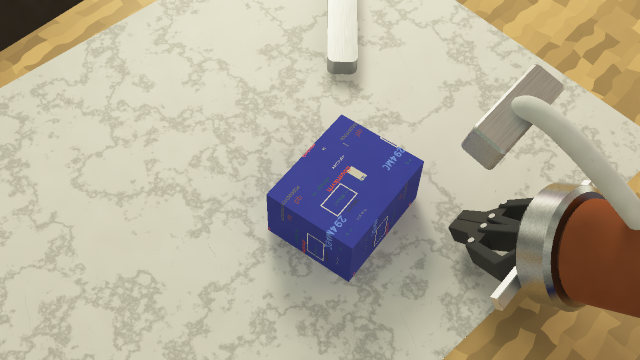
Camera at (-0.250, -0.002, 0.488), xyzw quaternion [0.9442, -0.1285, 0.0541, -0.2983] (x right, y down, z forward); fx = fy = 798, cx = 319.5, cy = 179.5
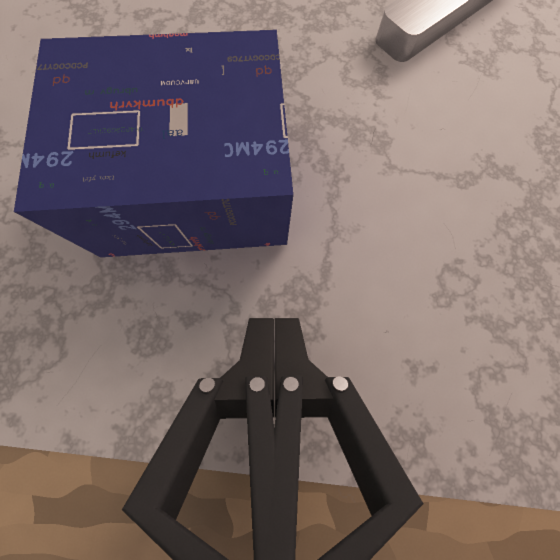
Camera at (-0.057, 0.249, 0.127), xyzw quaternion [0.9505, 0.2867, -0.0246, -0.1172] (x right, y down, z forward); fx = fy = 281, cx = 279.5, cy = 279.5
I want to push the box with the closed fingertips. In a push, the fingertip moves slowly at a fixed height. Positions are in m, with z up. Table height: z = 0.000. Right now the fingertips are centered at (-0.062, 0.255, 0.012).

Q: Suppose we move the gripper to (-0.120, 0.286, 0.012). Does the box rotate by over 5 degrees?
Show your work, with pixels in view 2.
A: The push goes from (274, 328) to (203, 198).
In view 2, it goes mostly up.
The center of mass is at (179, 155). Projected to the push's height, it's at (187, 170).
The push's line passes through the center of mass.
Pushing up, through the center of mass, slides it with almost no turn.
Answer: No
